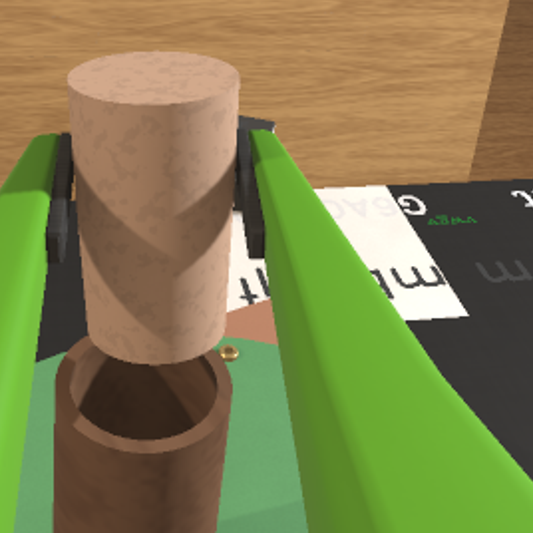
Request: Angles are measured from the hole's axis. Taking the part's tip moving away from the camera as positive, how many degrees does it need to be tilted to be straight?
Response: 9°
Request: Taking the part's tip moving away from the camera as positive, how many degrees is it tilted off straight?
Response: -9°
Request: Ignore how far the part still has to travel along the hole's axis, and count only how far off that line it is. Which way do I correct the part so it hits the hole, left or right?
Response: left
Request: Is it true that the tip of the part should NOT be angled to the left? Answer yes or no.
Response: no
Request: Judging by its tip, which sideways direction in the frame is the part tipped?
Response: Right
